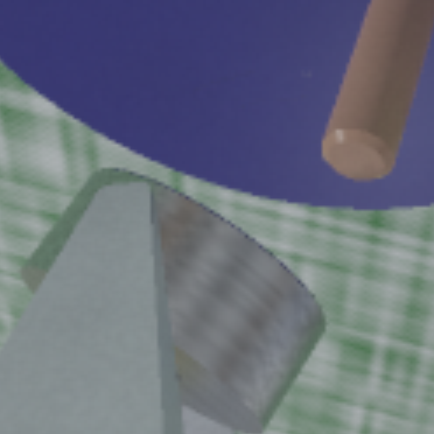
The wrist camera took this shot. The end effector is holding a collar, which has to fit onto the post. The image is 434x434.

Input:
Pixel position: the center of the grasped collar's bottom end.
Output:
(208, 253)
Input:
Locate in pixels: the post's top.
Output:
(355, 161)
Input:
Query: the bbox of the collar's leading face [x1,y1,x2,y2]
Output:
[92, 166, 327, 334]
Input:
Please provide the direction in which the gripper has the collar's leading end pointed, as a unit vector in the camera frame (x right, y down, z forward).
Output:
[0.51, -0.75, 0.42]
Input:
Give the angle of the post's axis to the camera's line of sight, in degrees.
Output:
52°
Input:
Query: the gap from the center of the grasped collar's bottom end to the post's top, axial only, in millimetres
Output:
16 mm
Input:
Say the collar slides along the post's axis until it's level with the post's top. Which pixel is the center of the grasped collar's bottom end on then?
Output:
(250, 145)
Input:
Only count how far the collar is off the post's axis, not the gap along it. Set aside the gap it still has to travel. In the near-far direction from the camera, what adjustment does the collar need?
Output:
Move it nearer the camera.
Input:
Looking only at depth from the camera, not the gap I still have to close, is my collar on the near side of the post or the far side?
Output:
It's on the far side.
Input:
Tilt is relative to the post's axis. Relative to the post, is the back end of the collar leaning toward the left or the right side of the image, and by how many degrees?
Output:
Toward the left side, 13 degrees
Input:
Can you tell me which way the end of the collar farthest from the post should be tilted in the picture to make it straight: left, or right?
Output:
Right
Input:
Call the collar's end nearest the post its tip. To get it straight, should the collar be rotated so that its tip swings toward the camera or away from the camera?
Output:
Away from the camera
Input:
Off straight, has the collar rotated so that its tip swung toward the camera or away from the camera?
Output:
Toward the camera
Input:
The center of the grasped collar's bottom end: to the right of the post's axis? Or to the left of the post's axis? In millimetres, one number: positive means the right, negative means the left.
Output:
-12
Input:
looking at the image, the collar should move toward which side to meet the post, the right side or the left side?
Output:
the right side
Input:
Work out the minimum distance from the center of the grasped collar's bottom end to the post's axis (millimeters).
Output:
13 mm
